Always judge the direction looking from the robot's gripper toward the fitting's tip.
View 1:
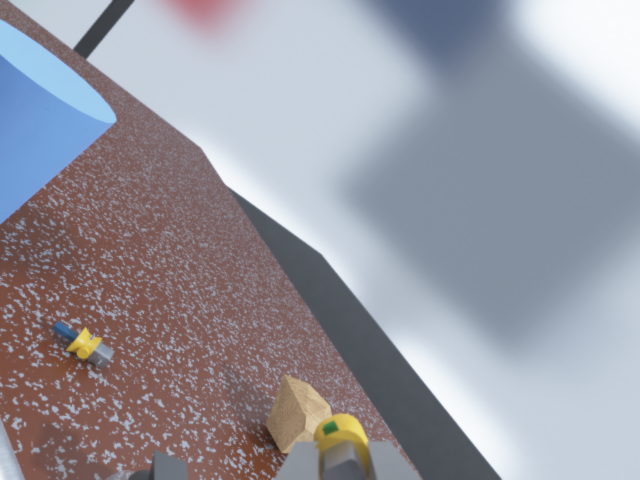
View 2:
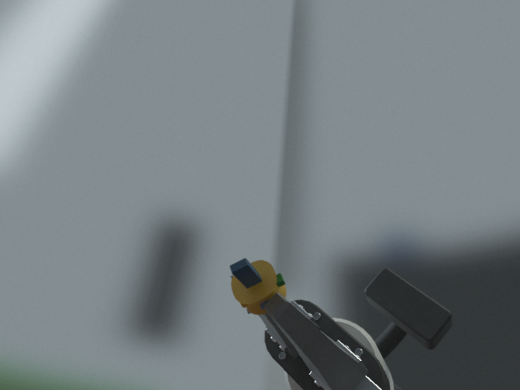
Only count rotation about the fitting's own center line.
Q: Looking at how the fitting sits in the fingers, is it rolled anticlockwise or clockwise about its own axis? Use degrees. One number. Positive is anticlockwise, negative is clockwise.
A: 25
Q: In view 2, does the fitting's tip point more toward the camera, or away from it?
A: Toward
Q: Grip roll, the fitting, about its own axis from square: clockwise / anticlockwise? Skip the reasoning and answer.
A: Anticlockwise
